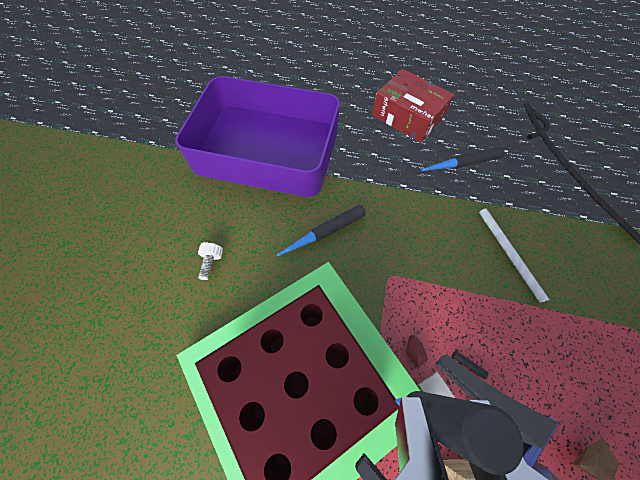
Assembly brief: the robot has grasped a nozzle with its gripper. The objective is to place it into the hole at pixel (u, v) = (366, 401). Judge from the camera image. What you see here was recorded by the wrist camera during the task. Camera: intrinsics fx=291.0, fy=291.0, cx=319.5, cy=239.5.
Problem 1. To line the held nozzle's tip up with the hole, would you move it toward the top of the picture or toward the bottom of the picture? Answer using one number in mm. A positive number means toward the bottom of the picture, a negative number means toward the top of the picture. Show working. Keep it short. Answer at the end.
Leading end at (397, 400), hole at (366, 401)
Gap along the axis ≈ 1.8 mm
Pushed straight in, it lands at (396, 400)
Its miss has a component of 0.6 px toward the top of the picture
Scale that way ≈ 1.87 px/mm
Offset = 0.6 / 1.87 = 0.3 mm
=> 0.3
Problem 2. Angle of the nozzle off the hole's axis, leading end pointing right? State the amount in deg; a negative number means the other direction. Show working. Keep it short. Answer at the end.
Leading end at (397, 400)
50 mm back along its center line: (422, 410)
If it were straight, that would be at (423, 408)
The difference has a component of 2.2 px left
At about 2.22 px/mm, that's 2.2 / 2.22 = 1.0 mm
Its tail end leans asin(1.0 / 50) = 1° that way, so its leading end points right
=> 1
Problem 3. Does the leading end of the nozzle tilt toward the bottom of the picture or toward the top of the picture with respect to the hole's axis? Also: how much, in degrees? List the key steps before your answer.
Leading end at (397, 400)
50 mm back along its center line: (422, 410)
If it were straight, that would be at (423, 408)
The difference has a component of 2.0 px toward the bottom of the picture
At about 2.59 px/mm, that's 2.0 / 2.59 = 0.8 mm
Its tail end leans asin(0.8 / 50) = 1° that way, so its leading end points toward the top of the picture
=> up, 1 degree
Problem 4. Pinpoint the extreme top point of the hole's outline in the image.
(365, 387)
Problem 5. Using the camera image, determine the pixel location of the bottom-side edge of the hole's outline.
(366, 415)
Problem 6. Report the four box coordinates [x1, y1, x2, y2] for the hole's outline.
[353, 387, 378, 415]
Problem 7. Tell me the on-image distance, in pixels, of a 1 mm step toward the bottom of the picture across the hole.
1.9
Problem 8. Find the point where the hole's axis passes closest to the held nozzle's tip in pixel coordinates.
(366, 401)
